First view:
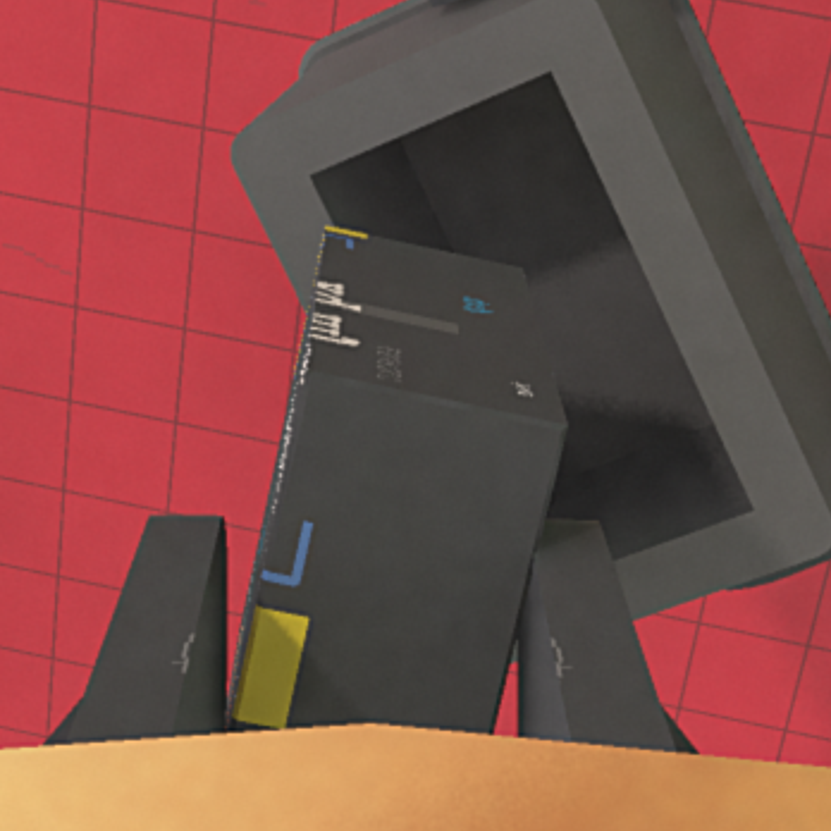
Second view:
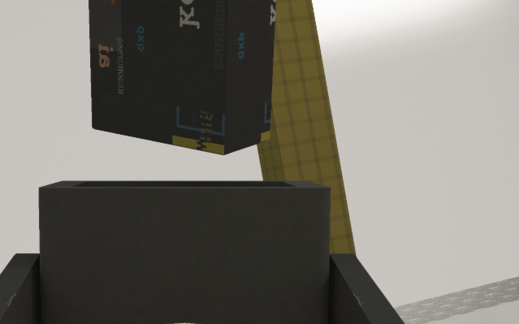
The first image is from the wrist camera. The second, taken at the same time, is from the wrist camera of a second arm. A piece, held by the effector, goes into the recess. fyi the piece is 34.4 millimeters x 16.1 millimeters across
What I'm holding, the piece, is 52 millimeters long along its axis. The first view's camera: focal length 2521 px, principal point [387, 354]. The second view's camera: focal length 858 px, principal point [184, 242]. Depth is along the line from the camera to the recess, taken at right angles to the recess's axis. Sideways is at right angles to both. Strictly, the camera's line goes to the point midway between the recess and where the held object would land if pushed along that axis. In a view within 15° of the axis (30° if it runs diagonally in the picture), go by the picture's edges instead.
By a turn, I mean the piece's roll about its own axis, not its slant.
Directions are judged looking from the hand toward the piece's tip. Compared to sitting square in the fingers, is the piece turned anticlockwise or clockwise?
Clockwise
